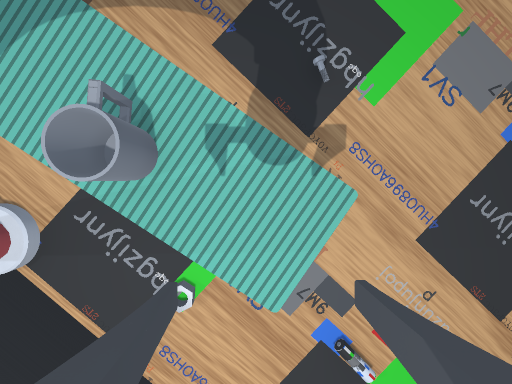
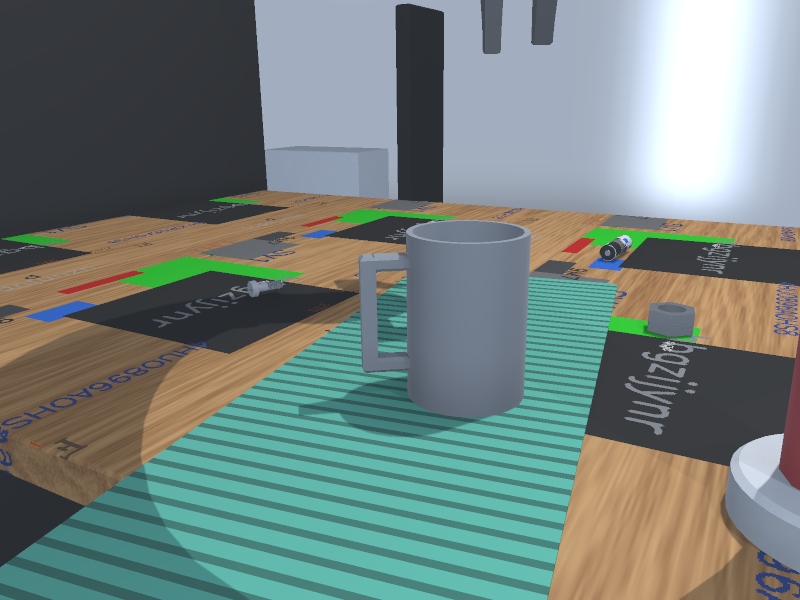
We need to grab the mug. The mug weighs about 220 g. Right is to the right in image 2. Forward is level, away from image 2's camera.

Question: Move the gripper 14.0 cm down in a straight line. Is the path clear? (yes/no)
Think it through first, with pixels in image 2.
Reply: Path of the gripper's tip: (514, 49) to (508, 223)
Height above the table: 21.0 cm to 7.1 cm
Nothing is in the way.
Answer: yes
